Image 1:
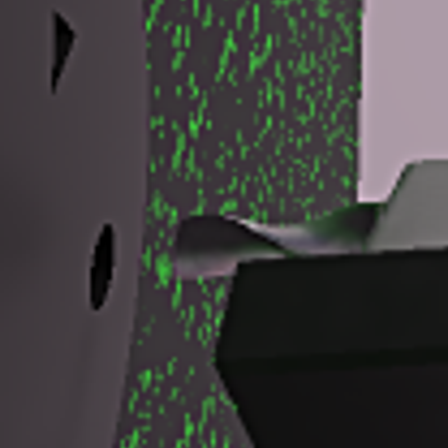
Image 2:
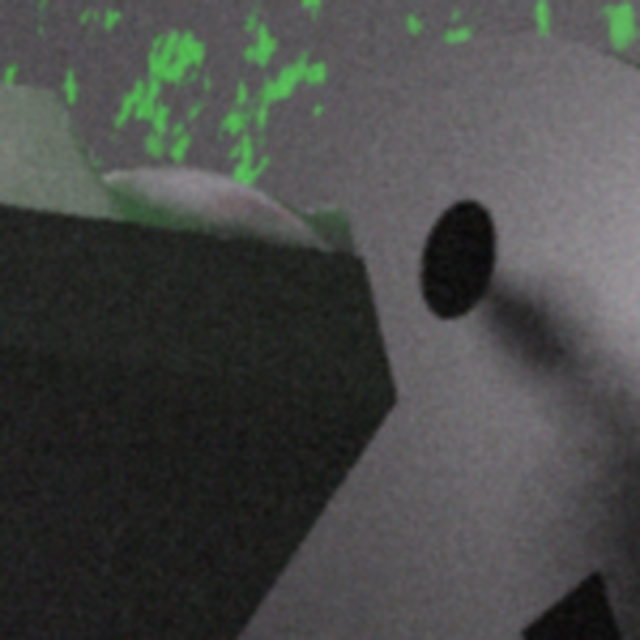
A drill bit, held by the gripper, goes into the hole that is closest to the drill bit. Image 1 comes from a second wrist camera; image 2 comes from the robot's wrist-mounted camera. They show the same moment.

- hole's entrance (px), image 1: (102, 267)
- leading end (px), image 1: (180, 247)
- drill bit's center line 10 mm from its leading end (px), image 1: (286, 240)
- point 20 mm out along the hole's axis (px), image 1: (320, 282)
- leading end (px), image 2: (341, 237)
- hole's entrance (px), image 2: (457, 259)
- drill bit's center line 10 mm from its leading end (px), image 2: (193, 216)
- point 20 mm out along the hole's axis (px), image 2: (190, 173)
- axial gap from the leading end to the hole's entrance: 7.0 mm
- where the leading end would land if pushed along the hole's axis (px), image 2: (432, 266)
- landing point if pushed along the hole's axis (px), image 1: (102, 241)
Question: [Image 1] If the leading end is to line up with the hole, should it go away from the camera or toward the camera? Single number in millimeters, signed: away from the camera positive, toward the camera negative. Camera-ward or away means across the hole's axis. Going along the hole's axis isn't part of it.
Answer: 1.2
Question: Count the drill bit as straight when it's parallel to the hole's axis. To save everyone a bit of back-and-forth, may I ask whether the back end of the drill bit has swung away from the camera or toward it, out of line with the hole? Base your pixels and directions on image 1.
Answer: Toward
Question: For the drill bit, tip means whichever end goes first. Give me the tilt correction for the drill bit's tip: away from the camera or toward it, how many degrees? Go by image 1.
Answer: Toward the camera, 10.1°
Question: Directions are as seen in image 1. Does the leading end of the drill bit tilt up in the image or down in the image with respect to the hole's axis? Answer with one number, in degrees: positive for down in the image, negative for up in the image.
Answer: 7.5
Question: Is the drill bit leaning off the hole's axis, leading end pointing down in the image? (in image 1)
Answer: yes
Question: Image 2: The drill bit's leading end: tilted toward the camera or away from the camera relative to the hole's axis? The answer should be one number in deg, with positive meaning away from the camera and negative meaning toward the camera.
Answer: -8.6
